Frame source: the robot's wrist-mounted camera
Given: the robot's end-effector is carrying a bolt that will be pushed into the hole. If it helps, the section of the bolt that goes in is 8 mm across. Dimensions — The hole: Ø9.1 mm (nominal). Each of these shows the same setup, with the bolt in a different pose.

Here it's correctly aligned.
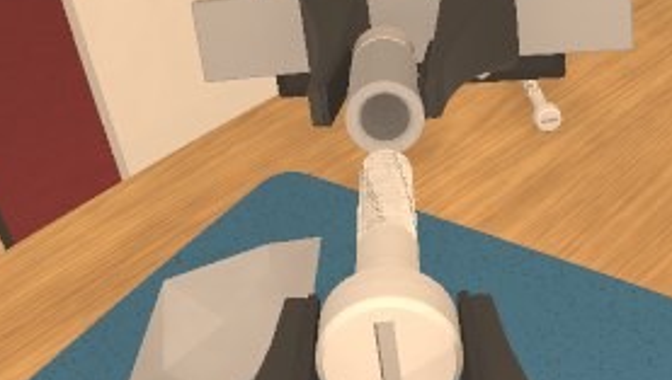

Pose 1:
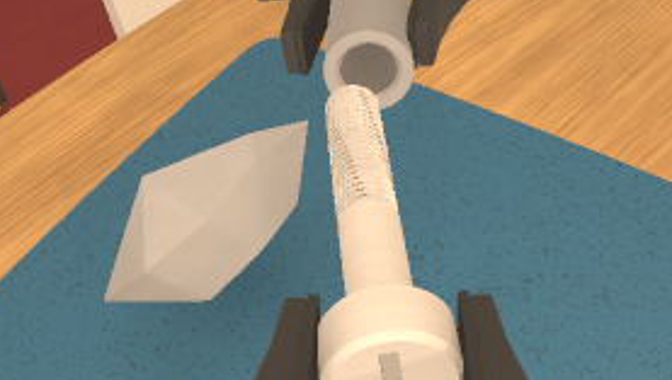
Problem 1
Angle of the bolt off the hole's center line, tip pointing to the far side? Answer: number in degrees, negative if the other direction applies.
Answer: -4
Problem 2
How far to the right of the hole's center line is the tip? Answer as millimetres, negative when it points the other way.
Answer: -2.5
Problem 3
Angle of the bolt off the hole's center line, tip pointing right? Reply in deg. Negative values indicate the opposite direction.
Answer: -6
